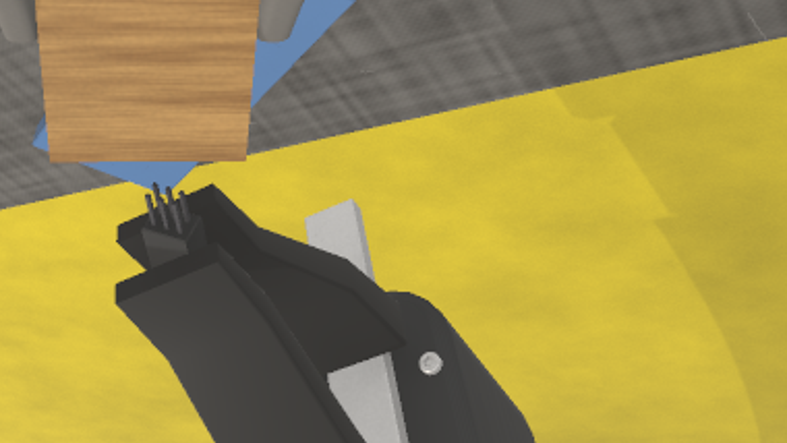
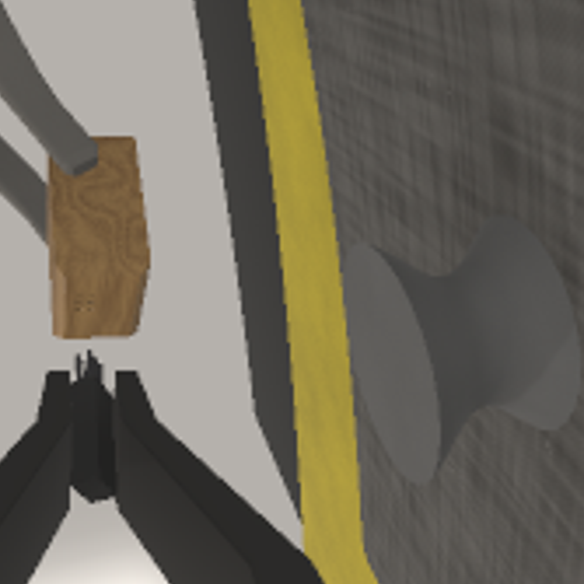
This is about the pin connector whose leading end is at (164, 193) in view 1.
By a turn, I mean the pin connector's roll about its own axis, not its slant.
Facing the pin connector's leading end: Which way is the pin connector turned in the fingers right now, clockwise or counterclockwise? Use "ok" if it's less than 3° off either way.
clockwise
